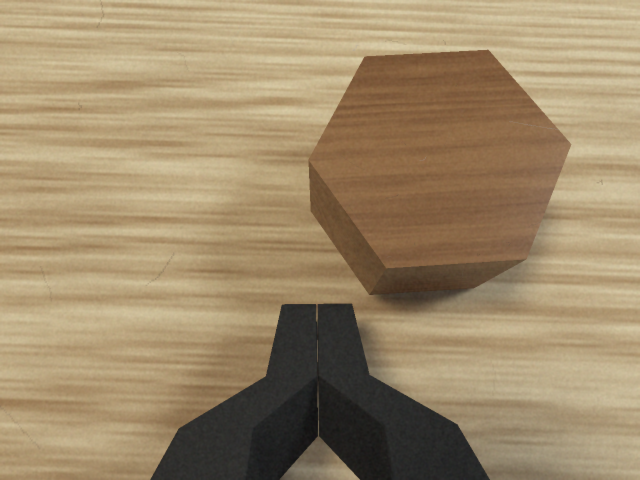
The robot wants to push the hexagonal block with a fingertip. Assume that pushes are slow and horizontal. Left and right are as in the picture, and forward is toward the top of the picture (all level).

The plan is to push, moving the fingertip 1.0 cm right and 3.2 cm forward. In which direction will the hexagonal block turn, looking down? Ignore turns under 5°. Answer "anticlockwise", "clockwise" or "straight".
clockwise
